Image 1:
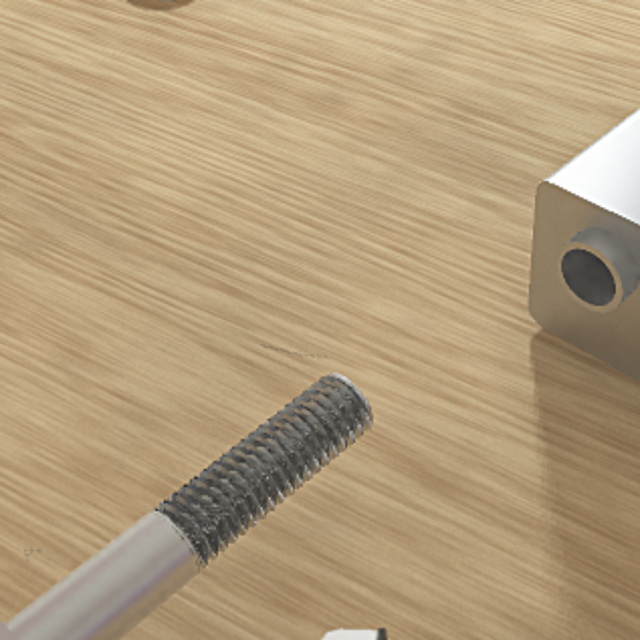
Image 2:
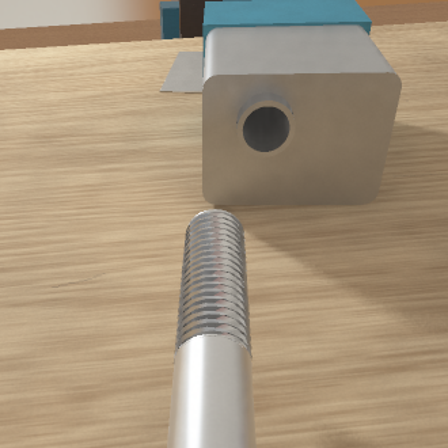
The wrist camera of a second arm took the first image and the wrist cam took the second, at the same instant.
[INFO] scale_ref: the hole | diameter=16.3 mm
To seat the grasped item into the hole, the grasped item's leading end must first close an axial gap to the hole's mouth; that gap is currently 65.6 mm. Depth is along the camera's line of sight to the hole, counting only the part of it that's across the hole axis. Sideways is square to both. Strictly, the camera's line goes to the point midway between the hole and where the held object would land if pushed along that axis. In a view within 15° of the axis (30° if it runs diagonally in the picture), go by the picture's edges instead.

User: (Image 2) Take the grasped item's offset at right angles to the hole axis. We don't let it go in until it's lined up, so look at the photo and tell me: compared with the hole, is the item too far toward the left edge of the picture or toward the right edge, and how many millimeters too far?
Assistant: Toward the left edge, 17.5 mm
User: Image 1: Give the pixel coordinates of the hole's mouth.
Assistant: (588,277)
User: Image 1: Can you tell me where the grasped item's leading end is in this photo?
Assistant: (349,400)
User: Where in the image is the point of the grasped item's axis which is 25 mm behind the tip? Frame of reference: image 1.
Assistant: (264,468)
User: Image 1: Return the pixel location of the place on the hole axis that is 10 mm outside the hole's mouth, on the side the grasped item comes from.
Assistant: (563,298)
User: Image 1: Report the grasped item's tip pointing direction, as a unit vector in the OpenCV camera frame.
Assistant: [0.64, -0.52, 0.57]
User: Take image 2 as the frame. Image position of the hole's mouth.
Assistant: (266,129)
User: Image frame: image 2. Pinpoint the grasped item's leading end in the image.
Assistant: (214,234)
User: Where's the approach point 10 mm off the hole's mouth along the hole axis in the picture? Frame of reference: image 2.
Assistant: (267,141)
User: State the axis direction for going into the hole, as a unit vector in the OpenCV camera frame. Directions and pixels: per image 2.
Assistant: [0.06, -0.65, 0.76]
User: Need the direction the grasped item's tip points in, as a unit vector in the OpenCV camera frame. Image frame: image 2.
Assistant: [0.06, -0.65, 0.76]
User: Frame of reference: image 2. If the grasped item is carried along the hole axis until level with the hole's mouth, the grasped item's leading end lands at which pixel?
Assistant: (216,135)
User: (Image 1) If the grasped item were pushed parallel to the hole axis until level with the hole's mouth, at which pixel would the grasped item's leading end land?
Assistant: (531,253)
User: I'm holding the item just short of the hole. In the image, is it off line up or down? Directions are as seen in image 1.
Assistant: up
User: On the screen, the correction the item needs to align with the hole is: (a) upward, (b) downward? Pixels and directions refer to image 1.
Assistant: (b) downward
